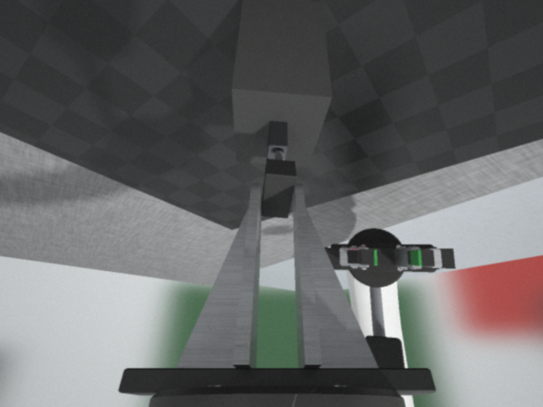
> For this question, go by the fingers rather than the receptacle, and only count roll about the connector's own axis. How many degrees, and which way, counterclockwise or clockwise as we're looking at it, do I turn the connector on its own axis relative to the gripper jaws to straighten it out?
7 degrees counterclockwise

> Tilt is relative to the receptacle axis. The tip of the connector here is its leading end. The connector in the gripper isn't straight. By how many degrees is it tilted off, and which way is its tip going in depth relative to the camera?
22°, tip away from the camera

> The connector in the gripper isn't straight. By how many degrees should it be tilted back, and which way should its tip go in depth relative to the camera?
22°, tip toward the camera

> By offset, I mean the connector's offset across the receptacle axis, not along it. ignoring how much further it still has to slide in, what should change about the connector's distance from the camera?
make it farther

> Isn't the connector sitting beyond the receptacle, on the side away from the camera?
No
